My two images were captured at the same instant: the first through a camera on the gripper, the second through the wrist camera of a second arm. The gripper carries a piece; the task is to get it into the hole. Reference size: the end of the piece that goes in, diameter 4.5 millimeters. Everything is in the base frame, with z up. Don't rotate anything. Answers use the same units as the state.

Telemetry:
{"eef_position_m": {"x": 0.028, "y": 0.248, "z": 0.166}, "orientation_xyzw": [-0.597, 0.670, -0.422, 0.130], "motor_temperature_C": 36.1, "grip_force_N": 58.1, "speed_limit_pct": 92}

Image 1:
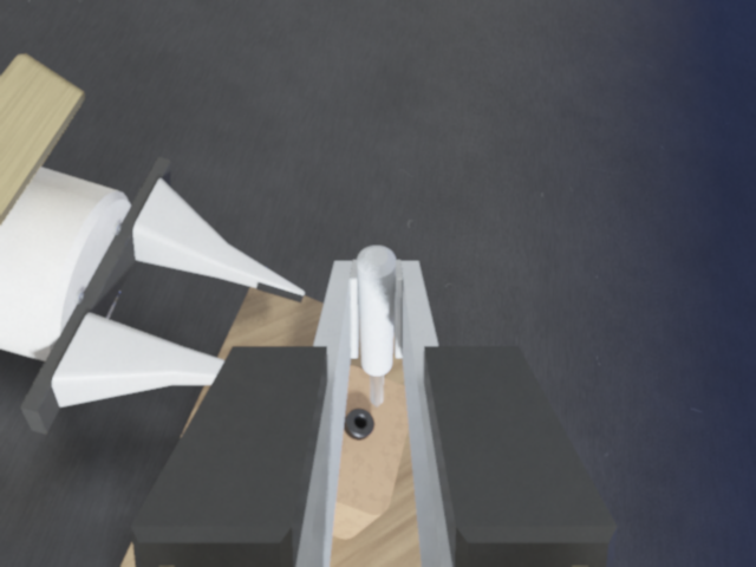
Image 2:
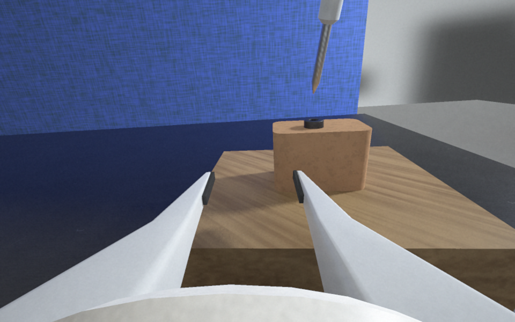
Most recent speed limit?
92%
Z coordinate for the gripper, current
0.166
